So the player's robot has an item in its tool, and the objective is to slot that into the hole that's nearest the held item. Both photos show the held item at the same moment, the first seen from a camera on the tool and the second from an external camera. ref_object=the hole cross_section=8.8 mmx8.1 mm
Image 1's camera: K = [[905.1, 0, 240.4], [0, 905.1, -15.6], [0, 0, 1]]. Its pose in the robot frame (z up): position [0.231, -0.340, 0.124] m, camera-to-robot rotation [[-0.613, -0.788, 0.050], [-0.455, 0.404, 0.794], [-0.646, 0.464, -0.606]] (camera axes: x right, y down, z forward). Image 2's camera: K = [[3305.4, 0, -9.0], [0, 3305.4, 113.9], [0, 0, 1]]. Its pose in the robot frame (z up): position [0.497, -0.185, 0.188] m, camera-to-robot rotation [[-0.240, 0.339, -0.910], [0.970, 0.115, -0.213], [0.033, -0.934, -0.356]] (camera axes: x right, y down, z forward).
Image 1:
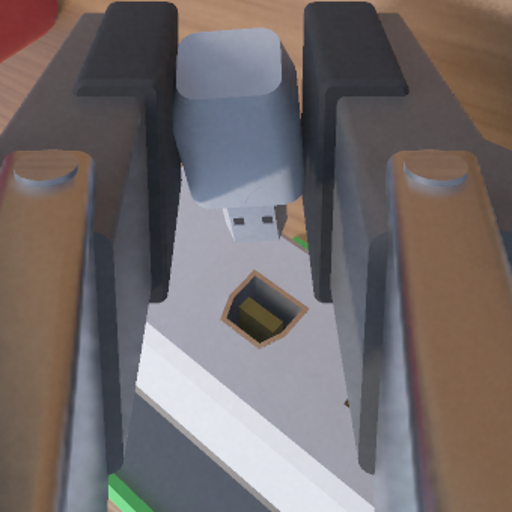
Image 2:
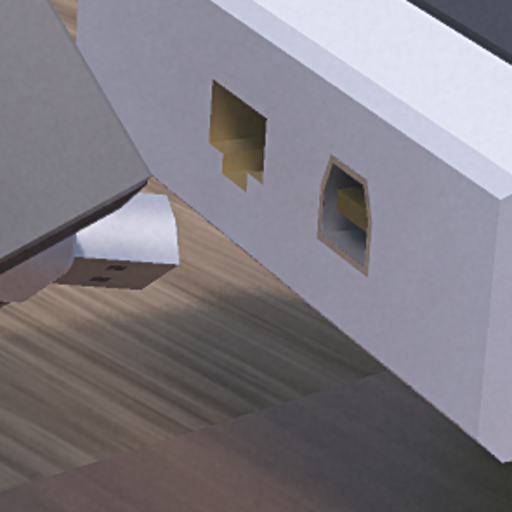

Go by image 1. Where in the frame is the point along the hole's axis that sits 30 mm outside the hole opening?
(262, 170)

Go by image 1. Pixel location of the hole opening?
(260, 311)

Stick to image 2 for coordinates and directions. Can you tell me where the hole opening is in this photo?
(345, 212)

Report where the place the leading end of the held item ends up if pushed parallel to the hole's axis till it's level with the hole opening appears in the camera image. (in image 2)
(349, 214)

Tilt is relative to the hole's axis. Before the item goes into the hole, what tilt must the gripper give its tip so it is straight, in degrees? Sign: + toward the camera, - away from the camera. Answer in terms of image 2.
+2.7°

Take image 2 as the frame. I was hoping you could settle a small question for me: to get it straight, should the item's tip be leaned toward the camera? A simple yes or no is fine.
Yes

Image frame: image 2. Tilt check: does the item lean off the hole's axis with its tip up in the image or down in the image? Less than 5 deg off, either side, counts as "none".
Down

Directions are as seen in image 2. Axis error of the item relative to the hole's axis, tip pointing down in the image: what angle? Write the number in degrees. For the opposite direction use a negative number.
11.2

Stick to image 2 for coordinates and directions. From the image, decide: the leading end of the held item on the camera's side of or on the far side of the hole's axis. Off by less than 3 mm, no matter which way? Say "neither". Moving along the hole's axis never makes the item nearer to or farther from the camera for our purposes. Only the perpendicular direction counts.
neither

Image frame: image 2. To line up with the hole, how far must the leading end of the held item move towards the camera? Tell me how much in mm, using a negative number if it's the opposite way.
-0.7

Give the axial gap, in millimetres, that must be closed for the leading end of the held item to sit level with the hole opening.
20.6 mm

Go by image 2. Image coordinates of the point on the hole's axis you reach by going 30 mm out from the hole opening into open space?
(65, 251)

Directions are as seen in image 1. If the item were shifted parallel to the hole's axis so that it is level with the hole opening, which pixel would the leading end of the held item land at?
(256, 308)

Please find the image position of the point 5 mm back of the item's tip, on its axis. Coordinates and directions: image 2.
(111, 237)

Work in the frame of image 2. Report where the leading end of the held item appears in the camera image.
(158, 241)

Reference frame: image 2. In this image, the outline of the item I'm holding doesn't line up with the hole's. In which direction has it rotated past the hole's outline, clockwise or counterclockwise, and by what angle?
Counterclockwise, 40.3°.

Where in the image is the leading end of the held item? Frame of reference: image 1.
(256, 216)

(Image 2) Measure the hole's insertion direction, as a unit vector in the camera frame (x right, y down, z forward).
[0.92, -0.11, 0.38]

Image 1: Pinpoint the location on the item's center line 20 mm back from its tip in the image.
(241, 130)

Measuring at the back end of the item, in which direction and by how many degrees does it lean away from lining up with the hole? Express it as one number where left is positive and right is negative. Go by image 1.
+5.2°

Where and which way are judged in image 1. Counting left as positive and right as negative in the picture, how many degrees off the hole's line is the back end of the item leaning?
5.2°
